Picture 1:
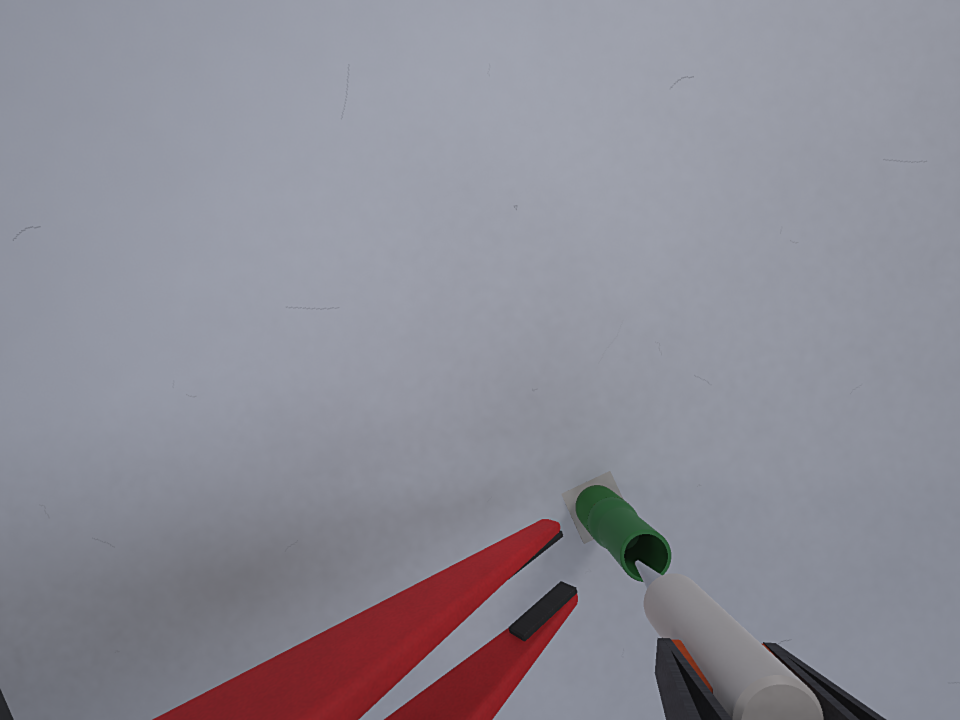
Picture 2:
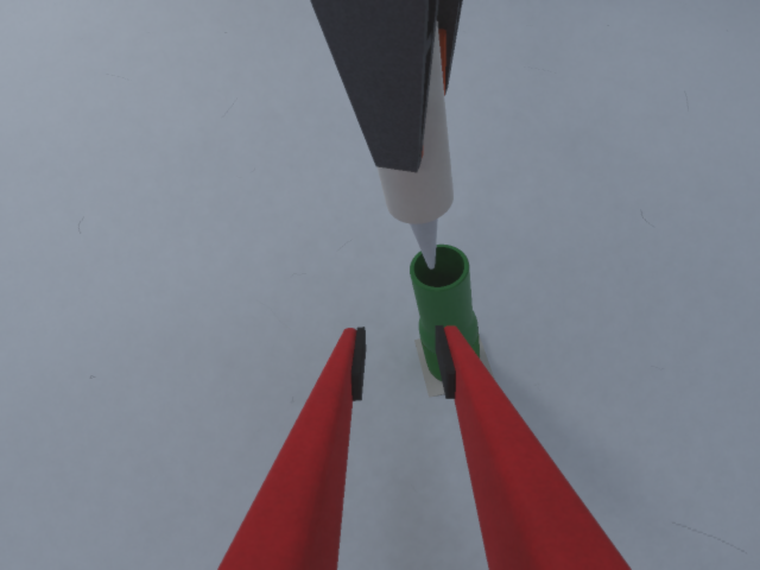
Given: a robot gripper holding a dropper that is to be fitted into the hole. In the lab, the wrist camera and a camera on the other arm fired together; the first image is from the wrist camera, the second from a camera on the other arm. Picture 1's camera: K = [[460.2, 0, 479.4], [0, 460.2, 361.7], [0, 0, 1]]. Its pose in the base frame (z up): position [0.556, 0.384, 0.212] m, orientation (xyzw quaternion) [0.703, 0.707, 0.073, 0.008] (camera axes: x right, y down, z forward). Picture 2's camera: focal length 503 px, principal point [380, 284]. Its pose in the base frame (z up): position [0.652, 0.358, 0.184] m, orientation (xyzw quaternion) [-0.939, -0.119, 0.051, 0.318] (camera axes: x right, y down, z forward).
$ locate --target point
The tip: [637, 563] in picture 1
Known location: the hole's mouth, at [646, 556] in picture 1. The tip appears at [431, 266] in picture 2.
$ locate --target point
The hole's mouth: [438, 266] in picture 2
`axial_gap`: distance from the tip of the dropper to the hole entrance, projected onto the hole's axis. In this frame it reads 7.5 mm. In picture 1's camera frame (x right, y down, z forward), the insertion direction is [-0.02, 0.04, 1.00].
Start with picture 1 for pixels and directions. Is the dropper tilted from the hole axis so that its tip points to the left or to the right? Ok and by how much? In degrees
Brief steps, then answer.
Tip at [637, 563]
50 mm back along its center line: [714, 650]
If it were straight, that would be at [717, 650]
The difference has a component of 2.2 px to the left
At about 4.33 px/mm, that's 2.2 / 4.33 = 0.5 mm
Its rear end leans asin(0.5 / 50) = 1° that way, so its tip points to the right
Final answer: 1 degree right

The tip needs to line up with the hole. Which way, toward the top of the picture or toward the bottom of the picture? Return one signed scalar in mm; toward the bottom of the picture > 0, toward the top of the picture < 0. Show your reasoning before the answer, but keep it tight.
Tip at [637, 563], hole at [646, 556]
Gap along the axis ≈ 7.5 mm
Pushed straight in, it lands at [630, 555]
Its miss has a component of 1.3 px toward the top of the picture
Scale that way ≈ 2.87 px/mm
Offset = 1.3 / 2.87 = 0.5 mm
Final answer: 0.5
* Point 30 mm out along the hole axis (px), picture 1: [685, 595]
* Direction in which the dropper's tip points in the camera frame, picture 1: [-0.01, 0.04, 1.00]
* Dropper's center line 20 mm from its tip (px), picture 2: [423, 220]
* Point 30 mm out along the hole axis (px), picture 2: [428, 197]
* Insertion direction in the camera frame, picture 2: [0.19, 0.57, 0.80]
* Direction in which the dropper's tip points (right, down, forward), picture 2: [0.19, 0.57, 0.80]
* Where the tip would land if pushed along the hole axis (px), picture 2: [434, 281]
